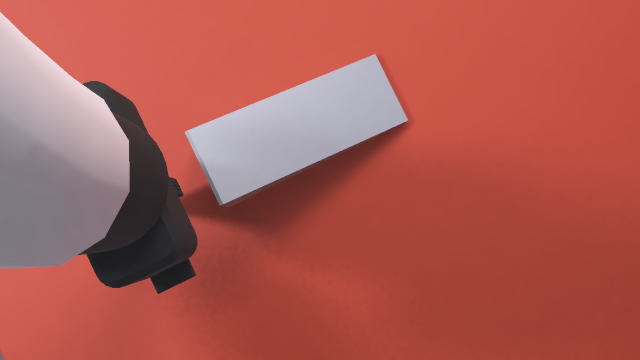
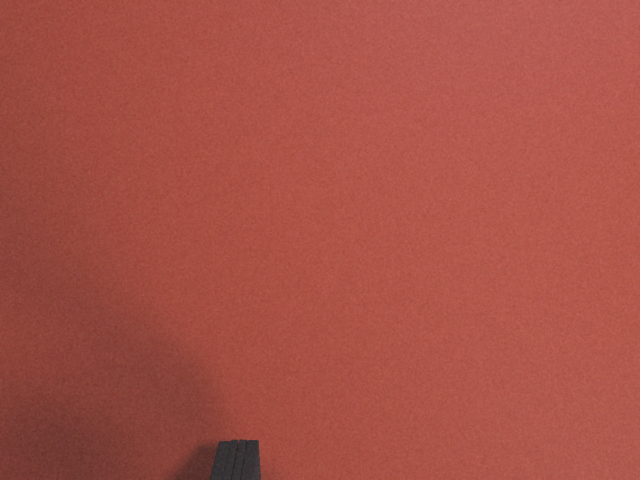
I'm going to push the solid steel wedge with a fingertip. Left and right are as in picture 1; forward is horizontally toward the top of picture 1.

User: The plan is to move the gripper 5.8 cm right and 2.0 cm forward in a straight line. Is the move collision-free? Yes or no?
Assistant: No
